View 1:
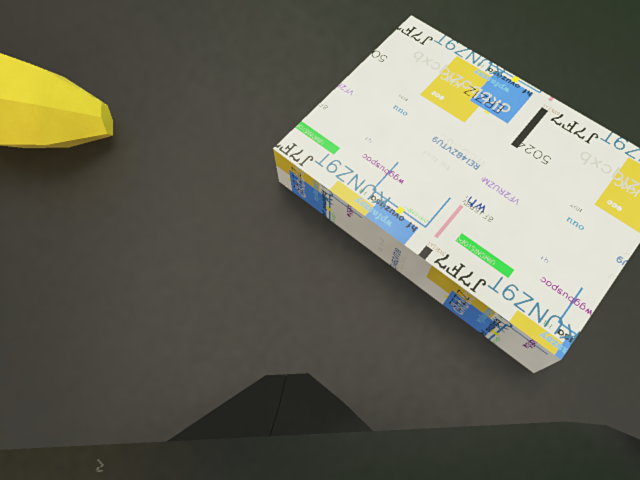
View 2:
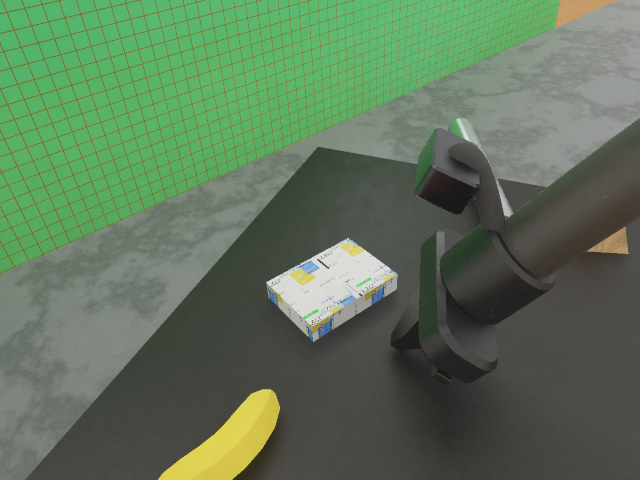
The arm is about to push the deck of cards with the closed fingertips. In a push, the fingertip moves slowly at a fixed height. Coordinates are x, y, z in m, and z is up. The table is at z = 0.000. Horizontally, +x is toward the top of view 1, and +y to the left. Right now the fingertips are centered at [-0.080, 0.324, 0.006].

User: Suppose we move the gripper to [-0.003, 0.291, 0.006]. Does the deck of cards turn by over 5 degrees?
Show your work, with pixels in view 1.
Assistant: The push goes from [288, 389] to [401, 131].
In view 1, it goes mostly up.
The center of mass is at [466, 178]. Projected to the push's height, it's at [464, 184].
The push's line passes left of the center of mass.
Pushing up, left of the center of mass, turns it clockwise.
Answer: Yes
